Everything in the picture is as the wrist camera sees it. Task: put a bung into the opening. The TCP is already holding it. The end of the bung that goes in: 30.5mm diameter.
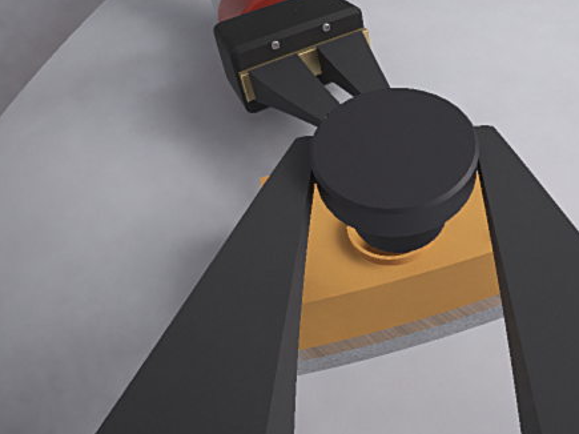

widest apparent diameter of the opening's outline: 82 px
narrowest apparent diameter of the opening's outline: 62 px
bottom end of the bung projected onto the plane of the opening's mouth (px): [405, 275]
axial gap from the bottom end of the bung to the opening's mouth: 0.034 m

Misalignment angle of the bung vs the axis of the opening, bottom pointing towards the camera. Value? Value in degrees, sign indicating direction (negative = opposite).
-7

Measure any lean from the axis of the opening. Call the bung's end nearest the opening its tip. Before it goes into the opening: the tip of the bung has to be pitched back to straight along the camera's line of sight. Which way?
Toward the lens
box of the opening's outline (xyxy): [350, 193, 433, 256]
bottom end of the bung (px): [399, 211]
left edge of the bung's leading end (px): [351, 216]

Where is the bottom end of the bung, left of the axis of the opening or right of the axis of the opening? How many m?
right, 0.003 m

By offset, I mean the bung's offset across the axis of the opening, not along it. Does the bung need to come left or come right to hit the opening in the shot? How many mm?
Left, 3 mm
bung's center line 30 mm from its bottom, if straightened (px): [391, 133]
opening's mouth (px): [391, 223]

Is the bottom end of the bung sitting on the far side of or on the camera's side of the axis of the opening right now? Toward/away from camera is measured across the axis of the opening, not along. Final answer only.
camera's side

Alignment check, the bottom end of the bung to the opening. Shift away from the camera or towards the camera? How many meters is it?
away, 0.025 m
